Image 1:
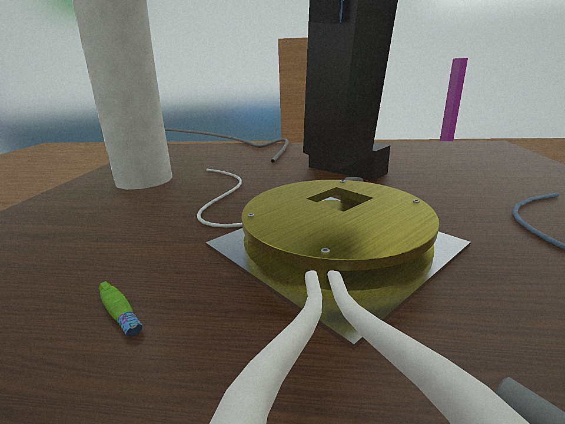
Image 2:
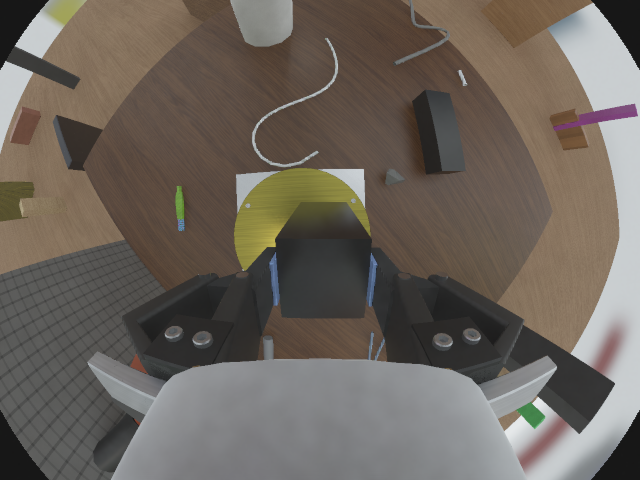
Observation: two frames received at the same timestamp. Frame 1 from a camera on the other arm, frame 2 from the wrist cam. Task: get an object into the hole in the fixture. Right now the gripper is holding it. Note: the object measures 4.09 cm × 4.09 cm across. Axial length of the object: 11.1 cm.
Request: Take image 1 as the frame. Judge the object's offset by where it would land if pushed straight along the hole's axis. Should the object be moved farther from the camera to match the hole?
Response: No

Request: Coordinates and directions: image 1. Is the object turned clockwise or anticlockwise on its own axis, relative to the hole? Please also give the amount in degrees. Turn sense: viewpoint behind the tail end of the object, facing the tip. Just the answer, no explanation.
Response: 2° clockwise

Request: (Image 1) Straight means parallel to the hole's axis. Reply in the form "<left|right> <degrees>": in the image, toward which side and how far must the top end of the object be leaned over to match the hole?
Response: left 4

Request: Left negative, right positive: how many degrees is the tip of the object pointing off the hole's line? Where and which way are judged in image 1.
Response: -4°

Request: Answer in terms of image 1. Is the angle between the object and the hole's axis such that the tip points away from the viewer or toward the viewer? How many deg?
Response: 10° away

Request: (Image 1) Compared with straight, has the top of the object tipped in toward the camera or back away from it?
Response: It has tipped 10 degrees in toward the camera.
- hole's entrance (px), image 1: (339, 198)
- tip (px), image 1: (337, 153)
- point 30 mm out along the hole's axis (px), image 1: (341, 165)
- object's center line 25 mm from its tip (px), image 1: (340, 125)
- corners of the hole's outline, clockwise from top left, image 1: (305, 198), (336, 187), (373, 197), (343, 211)
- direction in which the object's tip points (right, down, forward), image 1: [0.00, 0.83, 0.56]
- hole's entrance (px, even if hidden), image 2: (320, 225)
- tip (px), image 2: (323, 224)
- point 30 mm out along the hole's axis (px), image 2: (323, 228)
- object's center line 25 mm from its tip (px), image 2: (323, 231)
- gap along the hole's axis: 39 mm
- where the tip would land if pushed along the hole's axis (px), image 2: (320, 221)
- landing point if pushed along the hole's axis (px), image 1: (335, 196)

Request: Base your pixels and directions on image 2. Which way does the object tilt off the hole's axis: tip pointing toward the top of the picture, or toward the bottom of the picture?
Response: up

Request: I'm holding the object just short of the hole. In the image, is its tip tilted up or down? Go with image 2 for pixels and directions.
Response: Up
